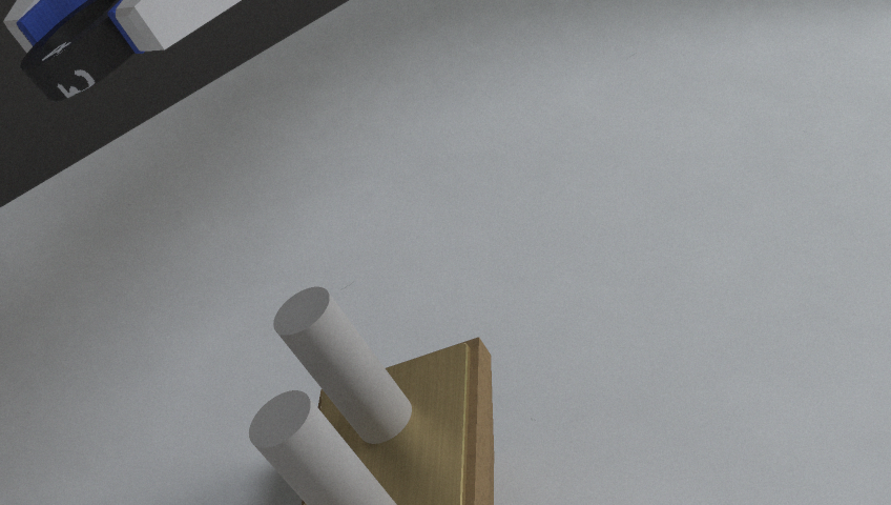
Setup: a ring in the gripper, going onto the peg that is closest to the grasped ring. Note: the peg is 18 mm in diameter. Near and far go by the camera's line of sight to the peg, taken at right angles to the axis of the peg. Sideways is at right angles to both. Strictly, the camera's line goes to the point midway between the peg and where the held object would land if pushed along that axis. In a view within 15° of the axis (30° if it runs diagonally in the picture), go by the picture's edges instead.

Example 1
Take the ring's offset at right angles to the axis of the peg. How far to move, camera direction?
1.5 mm away from the camera.
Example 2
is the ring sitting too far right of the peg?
yes
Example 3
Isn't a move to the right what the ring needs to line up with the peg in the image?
No
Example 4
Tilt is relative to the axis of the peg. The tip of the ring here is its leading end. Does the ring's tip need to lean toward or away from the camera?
It needs to lean away from the camera.
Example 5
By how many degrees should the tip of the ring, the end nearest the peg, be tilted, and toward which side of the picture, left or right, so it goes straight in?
2° to the left
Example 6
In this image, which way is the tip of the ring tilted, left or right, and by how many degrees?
Right, 2 degrees
